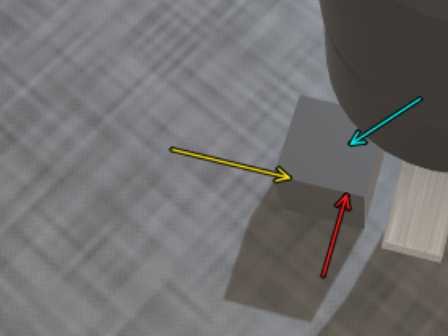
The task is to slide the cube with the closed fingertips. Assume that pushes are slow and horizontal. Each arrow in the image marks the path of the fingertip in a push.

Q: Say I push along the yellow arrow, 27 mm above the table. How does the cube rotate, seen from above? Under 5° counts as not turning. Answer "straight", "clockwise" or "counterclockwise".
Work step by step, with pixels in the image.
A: The push goes from [171, 149] to [289, 177].
In the image, it goes mostly right.
The center of mass is at [332, 163]. Projected to the push's height, it's at [331, 150].
The push's line passes below the center of mass.
Pushing right, below the center of mass, turns it counterclockwise.
Answer: counterclockwise
